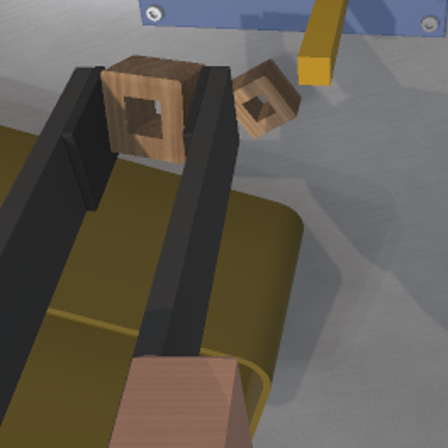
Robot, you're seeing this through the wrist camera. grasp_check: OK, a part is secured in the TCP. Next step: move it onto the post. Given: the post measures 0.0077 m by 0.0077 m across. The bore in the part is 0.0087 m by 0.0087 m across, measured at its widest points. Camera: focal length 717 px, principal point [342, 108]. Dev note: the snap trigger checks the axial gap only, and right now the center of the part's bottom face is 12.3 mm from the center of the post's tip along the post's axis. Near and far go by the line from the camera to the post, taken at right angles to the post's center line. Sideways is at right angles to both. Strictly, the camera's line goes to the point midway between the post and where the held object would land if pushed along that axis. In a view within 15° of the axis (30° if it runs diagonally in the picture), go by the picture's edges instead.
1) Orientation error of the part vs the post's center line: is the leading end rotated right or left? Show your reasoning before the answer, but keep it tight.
Leading end at [171, 98]
10 mm back along its center line: [148, 114]
If it were straight, that would be at [158, 123]
The difference has a component of 12.0 px left
At about 4.71 px/mm, that's 12.0 / 4.71 = 2.5 mm
Its back end leans asin(2.5 / 10) = 14° that way, so its leading end points right
=> right
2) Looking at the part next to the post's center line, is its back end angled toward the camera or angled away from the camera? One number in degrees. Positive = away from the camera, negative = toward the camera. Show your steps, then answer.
Leading end at [171, 98]
10 mm back along its center line: [148, 114]
If it were straight, that would be at [158, 123]
The difference has a component of 3.7 px toward the camera
At about 3.6 px/mm, that's 3.7 / 3.6 = 1.0 mm
Its back end leans asin(1.0 / 10) = 6° that way, so its leading end points away from the camera
=> -6
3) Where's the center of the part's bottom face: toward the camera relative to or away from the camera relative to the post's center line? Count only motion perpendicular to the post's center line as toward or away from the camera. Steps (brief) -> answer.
Leading end at [171, 98], post at [314, 71]
Gap along the axis ≈ 12.3 mm
Pushed straight on, it lands at [186, 71]
Its miss has a component of 48.5 px away from the camera
Scale that way ≈ 3.49 px/mm
Offset = 48.5 / 3.49 = 13.9 mm
=> away
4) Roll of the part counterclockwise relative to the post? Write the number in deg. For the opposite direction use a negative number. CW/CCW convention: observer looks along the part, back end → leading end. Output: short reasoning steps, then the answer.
Across its leading end, its midline runs from [169, 58] to [174, 136]
Matched to the post, that would run from [169, 58] to [173, 136]
So it's rolled about 0°
=> 0
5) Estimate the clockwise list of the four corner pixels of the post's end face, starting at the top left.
[297, 56], [329, 58], [330, 86], [298, 84]
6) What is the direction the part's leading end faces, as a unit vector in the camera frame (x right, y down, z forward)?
[0.29, -0.35, 0.89]
